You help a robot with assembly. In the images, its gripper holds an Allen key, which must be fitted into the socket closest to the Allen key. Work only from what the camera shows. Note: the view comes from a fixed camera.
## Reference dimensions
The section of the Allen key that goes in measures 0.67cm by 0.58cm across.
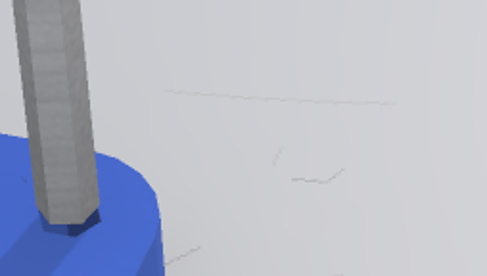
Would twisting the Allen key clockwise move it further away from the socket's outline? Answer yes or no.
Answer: No
